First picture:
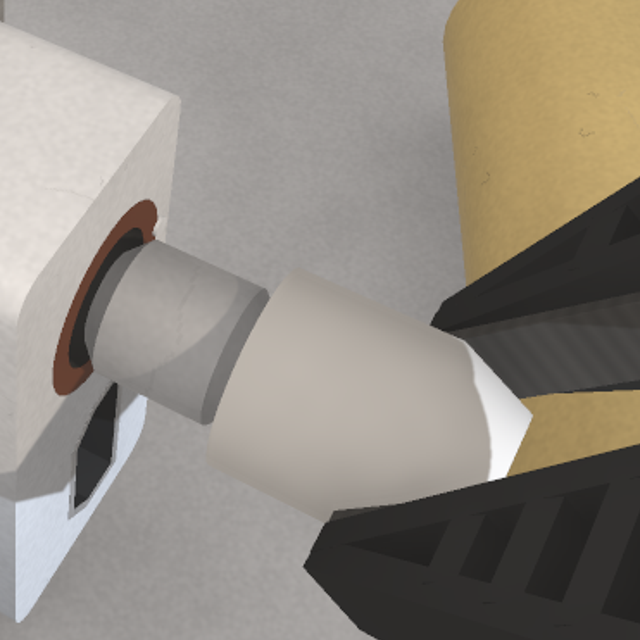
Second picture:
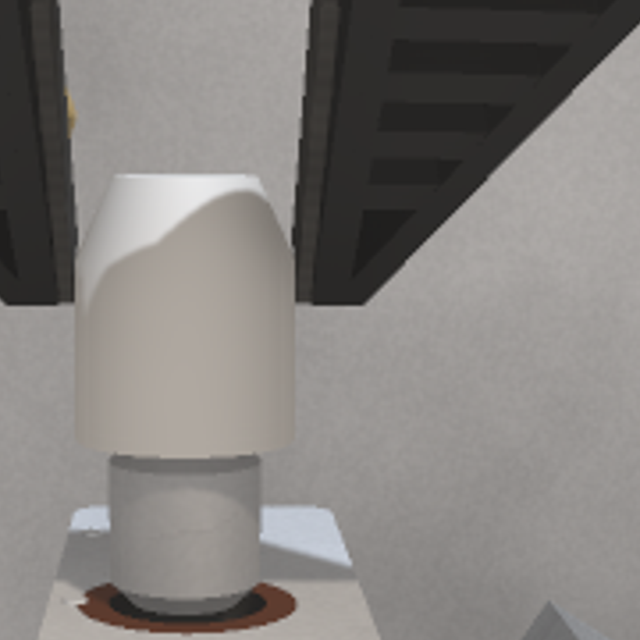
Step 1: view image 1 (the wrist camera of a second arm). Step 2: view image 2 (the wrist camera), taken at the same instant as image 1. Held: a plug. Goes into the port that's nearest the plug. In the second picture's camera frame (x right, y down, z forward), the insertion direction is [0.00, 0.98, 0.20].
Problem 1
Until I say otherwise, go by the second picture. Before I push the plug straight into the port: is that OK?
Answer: Yes. It's lined up and straight, so guide it straight in.
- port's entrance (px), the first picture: (106, 298)
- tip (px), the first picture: (109, 297)
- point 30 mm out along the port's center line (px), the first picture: (432, 452)
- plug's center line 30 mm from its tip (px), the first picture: (435, 451)
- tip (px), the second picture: (184, 600)
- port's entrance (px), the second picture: (187, 602)
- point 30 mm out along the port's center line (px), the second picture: (187, 246)
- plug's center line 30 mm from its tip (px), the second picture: (184, 244)
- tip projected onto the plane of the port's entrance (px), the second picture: (184, 602)
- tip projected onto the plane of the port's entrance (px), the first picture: (107, 297)
